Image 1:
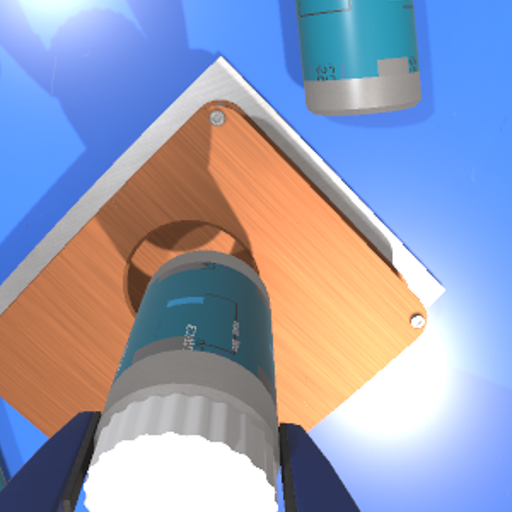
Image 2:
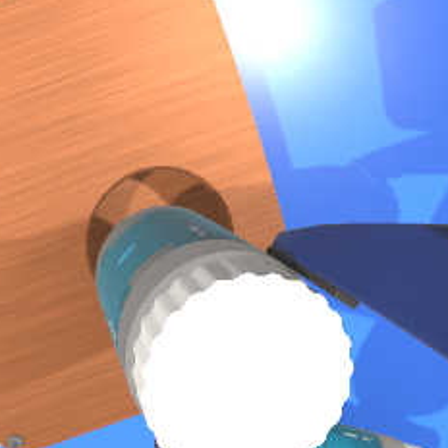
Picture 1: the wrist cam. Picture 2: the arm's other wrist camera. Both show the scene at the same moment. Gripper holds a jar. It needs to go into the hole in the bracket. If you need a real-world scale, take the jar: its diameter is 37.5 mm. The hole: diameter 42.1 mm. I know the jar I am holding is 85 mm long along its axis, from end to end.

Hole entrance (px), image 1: (191, 287)
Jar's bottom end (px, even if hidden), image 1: (207, 306)
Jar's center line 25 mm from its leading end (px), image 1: (201, 348)
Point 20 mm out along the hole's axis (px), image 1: (186, 311)
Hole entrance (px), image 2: (161, 242)
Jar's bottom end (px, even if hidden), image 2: (163, 273)
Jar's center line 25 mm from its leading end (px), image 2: (181, 295)
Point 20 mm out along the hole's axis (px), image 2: (177, 258)
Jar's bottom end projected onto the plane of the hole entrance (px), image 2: (152, 260)
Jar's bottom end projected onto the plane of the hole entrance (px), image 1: (209, 287)

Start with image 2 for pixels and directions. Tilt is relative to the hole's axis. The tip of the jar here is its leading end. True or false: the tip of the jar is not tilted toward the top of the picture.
True

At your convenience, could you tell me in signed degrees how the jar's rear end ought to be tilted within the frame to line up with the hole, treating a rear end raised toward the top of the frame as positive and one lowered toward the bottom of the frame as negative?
-2°

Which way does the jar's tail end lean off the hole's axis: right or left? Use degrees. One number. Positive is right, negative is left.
-3

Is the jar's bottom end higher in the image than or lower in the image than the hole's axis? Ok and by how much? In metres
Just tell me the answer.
0.0053 m lower

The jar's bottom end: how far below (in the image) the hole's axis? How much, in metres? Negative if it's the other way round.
0.0053
